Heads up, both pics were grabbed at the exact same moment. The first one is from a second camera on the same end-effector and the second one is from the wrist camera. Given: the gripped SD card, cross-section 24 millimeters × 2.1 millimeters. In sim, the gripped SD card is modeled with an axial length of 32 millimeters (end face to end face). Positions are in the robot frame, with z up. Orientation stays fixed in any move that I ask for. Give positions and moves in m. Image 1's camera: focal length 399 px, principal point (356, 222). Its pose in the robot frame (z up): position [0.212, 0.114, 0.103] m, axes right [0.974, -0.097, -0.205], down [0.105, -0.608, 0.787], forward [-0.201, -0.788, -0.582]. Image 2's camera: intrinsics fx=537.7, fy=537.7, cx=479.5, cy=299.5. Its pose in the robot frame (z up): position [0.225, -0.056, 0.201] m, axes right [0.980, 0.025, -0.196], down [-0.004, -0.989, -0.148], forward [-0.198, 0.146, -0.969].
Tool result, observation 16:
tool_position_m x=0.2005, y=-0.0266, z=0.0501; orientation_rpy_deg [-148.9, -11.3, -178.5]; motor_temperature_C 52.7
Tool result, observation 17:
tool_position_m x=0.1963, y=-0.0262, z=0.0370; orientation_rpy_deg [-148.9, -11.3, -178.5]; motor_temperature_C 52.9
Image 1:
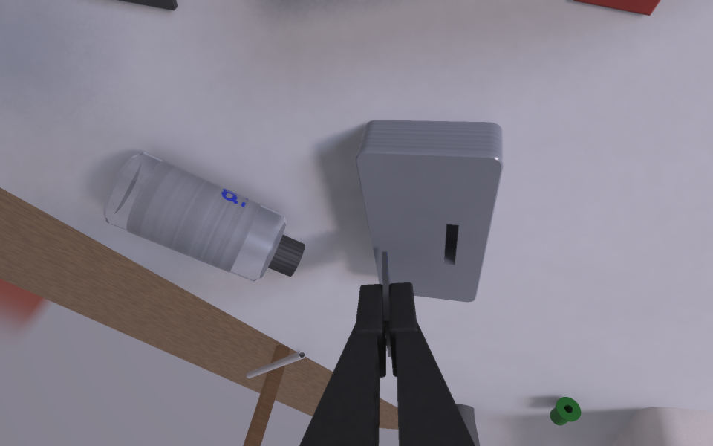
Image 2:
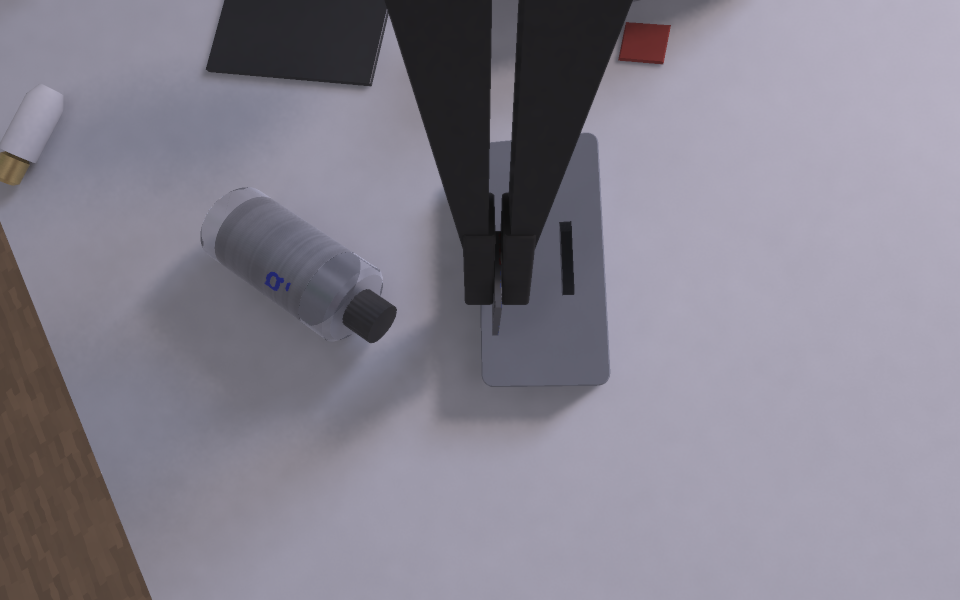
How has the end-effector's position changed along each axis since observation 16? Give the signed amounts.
x=-0.0042, y=0.0004, z=-0.0131

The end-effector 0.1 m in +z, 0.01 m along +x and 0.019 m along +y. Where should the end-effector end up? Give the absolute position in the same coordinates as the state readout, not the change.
x=0.2063, y=-0.0072, z=0.1370

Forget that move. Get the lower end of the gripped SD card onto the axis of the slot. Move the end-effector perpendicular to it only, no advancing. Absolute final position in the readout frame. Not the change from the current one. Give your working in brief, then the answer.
Now at x=0.1963, y=-0.0262, z=0.0370
Move by x=0.0243, y=0.0162, z=0.0000
x: 0.1963 + 0.0243 = 0.2206
y: -0.0262 + 0.0162 = -0.0100
z: 0.0370 + 0.0000 = 0.0370
Answer: x=0.2206, y=-0.0100, z=0.0370
